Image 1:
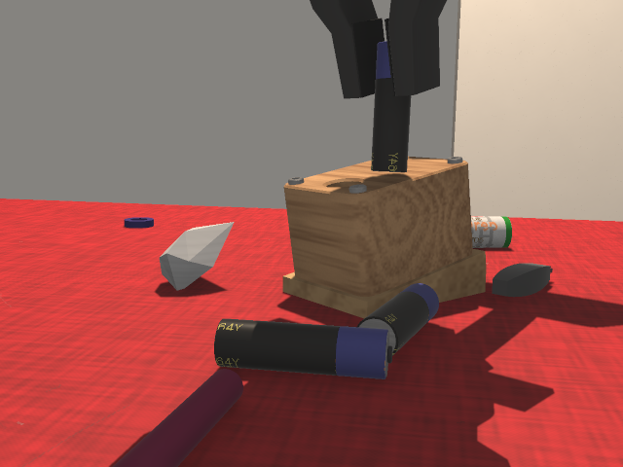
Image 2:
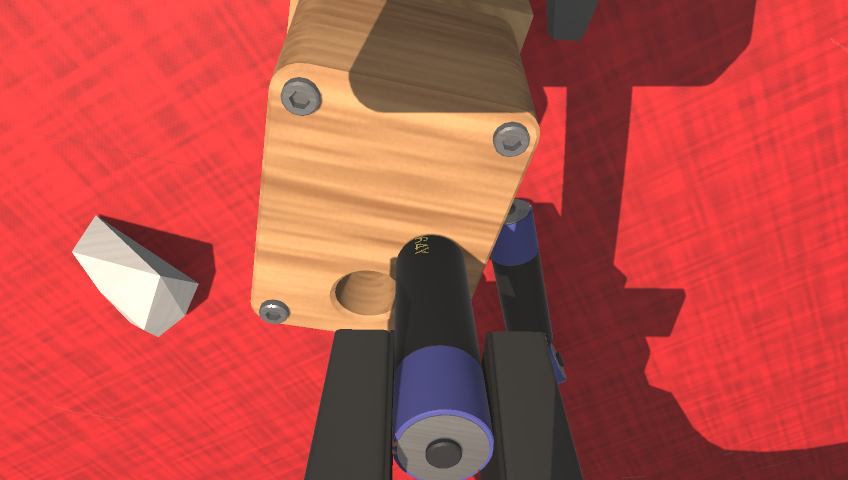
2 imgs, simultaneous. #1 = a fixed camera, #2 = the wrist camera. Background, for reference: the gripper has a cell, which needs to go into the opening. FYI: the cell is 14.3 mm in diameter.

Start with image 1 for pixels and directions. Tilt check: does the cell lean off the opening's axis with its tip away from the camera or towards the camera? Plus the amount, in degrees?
towards, 11 deg

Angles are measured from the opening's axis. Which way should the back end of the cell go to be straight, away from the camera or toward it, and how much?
Toward the camera, 11 degrees.

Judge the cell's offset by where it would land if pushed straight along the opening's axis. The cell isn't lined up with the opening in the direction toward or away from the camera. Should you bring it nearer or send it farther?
Nearer

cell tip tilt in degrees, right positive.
-8
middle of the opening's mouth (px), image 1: (343, 182)
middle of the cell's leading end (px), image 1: (388, 171)
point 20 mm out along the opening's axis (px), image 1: (338, 132)
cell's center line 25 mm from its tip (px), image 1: (392, 108)
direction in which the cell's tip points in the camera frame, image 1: [-0.04, 0.99, 0.09]
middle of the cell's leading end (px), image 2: (430, 264)
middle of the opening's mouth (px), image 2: (367, 297)
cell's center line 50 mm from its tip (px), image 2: (443, 450)
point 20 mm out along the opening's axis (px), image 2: (362, 371)
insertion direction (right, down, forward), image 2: [-0.01, -0.67, 0.74]
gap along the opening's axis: 0.2 cm
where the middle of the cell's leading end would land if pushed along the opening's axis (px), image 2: (430, 257)
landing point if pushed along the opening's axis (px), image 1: (389, 176)
